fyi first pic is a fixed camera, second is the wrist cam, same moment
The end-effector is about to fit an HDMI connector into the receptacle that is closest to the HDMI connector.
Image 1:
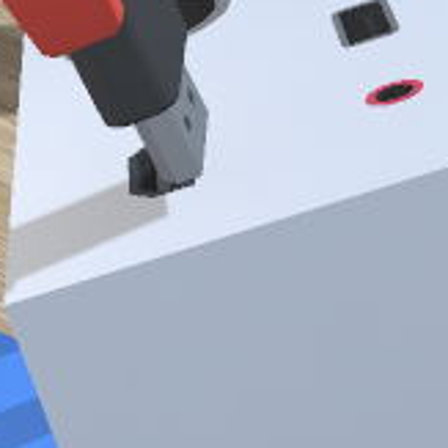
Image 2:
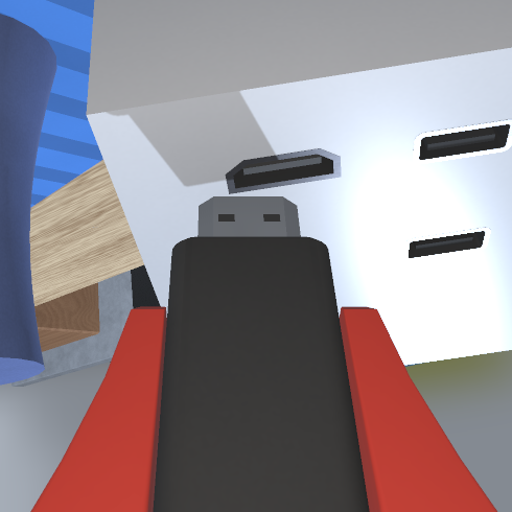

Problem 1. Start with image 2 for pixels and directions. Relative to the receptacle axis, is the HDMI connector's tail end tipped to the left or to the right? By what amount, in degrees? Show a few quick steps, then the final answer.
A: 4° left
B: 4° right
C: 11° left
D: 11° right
Tip at [247, 206]
30 mm back along its center line: [256, 406]
If it were straight, that would be at [278, 419]
The difference has a component of 18.8 px to the left
At about 9.03 px/mm, that's 18.8 / 9.03 = 2.1 mm
Its tail end leans asin(2.1 / 30) = 4° that way, so its tip points to the right
Final answer: A
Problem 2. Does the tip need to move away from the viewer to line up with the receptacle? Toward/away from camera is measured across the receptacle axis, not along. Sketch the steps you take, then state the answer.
Image 2: tip at [247, 206], receptacle at [283, 170]
Image 1: tip at [186, 152], receptacle at [160, 166]
Let g be the gap along the axis, d the offset away from image 2's camera, and s the offset to the right in image 2
s ≈ -5.8 mm
In image 2 it looks 4.1 mm out along the axis: 0.77 g + 0.64 d + 0.02 s = 4.1
In image 1 it looks 3.0 mm across the axis (right is positive): 1.0 d + 0.06 s = 3.0
Solving: g = 2.7 mm, d = 3.3 mm
Final answer: no
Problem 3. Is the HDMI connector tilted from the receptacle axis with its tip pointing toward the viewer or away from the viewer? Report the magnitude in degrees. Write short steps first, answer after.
Tip at [247, 206]
30 mm back along its center line: [256, 406]
If it were straight, that would be at [278, 419]
The difference has a component of 13.7 px toward the viewer
At about 3.62 px/mm, that's 13.7 / 3.62 = 3.8 mm
Its tail end leans asin(3.8 / 30) = 7° that way, so its tip points away from the viewer
Final answer: 7° away
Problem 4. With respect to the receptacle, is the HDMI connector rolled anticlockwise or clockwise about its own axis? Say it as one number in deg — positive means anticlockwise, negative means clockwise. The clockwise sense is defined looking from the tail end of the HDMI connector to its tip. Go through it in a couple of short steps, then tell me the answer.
Across its tip, its midline runs from [198, 206] to [296, 206]
Matched to the receptacle, that would run from [199, 211] to [296, 201]
So it's rolled about 8° clockwise
Final answer: -8
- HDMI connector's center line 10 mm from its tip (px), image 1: [145, 70]
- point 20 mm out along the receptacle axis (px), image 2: [308, 295]
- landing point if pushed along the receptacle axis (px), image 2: [245, 191]
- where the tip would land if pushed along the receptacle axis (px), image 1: [194, 176]
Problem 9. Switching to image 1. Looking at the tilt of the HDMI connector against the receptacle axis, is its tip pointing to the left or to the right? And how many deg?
7° right
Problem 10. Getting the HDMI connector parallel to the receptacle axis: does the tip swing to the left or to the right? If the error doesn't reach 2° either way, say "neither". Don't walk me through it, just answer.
left
